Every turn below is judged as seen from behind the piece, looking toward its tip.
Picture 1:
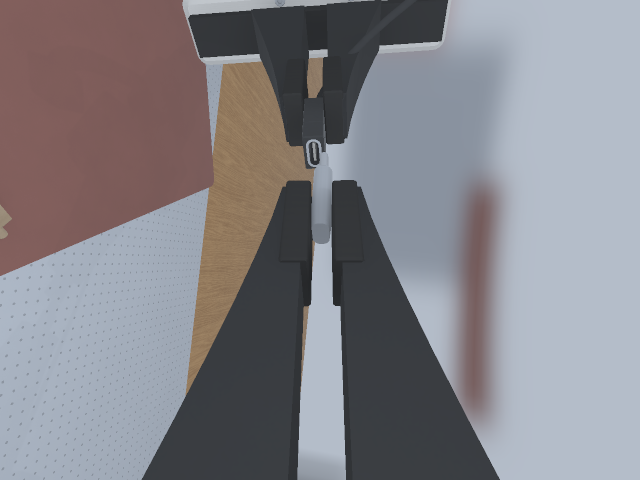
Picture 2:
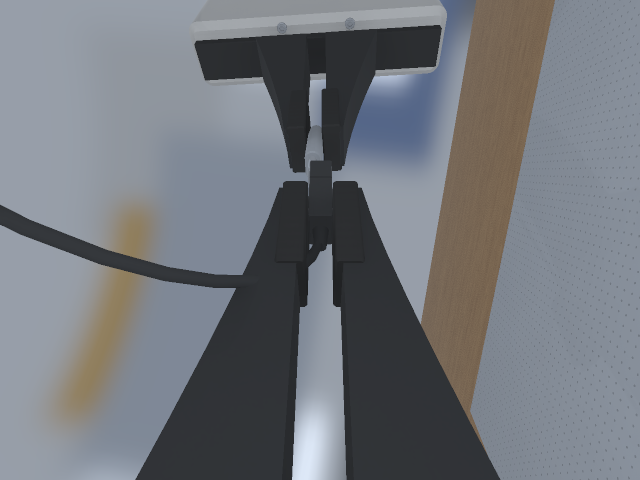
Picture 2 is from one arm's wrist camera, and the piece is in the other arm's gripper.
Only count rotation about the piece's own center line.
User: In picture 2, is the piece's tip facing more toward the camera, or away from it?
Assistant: toward
